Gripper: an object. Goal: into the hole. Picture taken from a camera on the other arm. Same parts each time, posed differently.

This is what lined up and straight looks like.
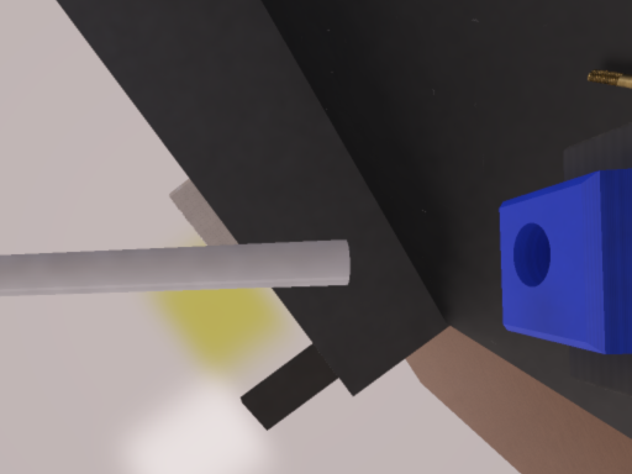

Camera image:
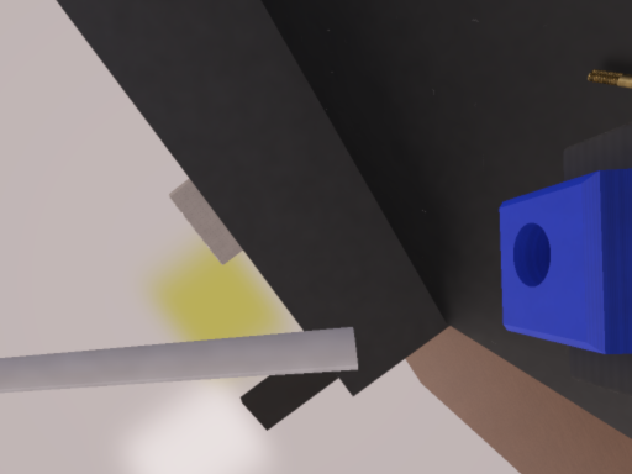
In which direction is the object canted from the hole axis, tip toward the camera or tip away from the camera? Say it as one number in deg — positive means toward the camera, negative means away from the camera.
+8

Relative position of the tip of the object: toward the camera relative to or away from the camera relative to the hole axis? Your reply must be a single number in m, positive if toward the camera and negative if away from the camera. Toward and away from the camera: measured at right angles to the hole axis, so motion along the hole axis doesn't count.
-0.0069
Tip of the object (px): [355, 348]
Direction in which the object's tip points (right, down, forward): [0.97, -0.12, -0.23]

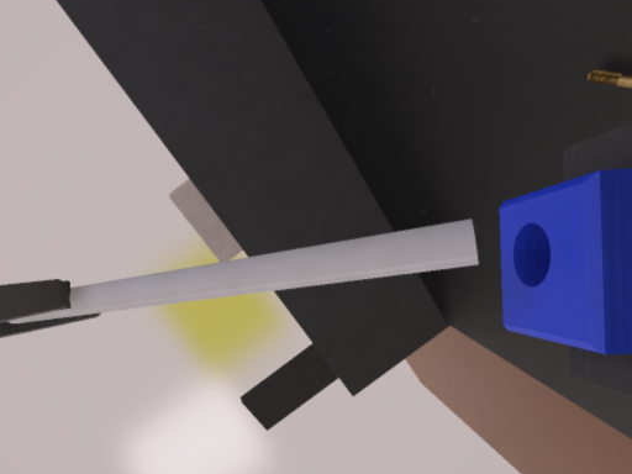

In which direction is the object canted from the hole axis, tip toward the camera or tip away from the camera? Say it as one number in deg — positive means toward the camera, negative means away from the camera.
+22

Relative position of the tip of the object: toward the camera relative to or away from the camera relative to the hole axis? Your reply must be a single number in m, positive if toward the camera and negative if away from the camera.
-0.0007
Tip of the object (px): [474, 241]
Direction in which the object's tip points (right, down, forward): [0.88, -0.13, -0.46]

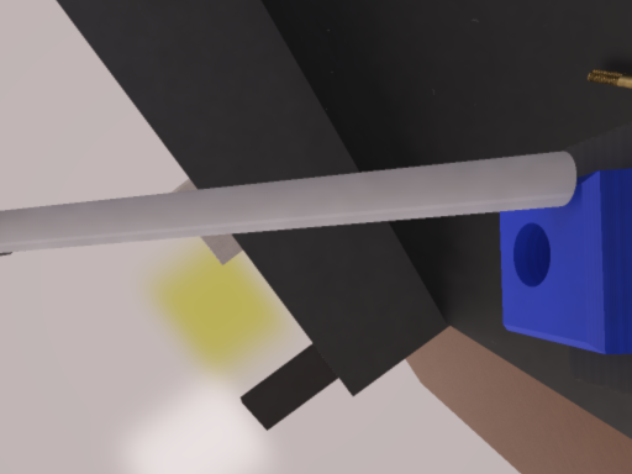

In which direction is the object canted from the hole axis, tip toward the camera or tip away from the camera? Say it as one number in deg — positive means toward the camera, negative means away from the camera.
+5

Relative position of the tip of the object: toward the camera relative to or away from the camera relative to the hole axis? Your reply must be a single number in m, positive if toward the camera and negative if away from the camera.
+0.0085
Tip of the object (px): [560, 179]
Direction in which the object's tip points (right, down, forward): [0.98, -0.06, -0.20]

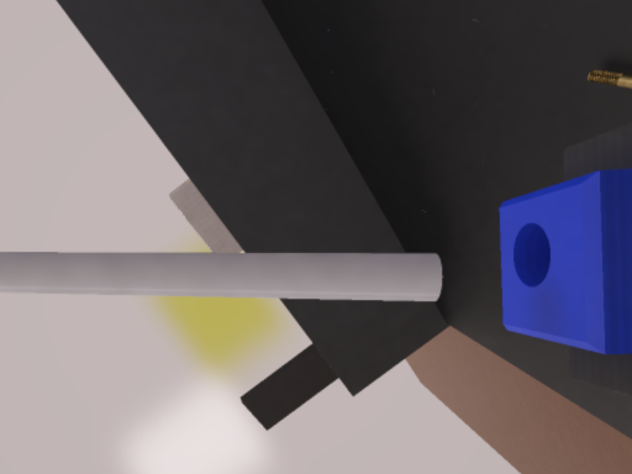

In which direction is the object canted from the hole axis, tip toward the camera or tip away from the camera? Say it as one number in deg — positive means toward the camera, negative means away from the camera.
+3

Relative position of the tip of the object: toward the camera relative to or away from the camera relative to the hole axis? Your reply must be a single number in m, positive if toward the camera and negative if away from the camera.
+0.0029
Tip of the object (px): [434, 277]
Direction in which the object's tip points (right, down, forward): [0.99, 0.01, -0.15]

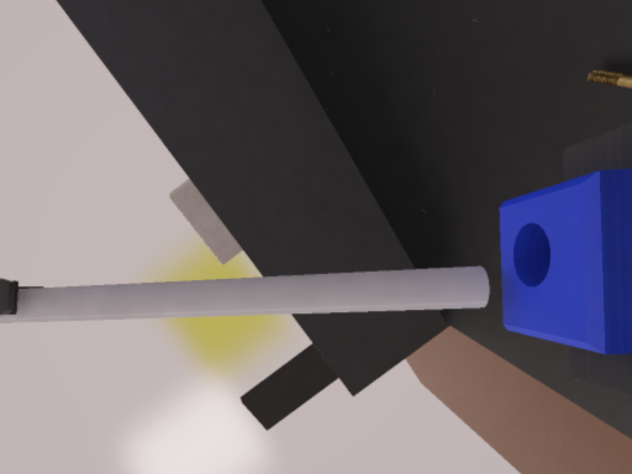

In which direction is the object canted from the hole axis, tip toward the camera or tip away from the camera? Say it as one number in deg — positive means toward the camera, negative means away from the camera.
+5

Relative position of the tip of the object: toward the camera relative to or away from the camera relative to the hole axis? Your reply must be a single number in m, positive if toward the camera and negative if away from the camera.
-0.0097
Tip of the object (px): [481, 286]
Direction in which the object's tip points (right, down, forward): [0.98, -0.05, -0.19]
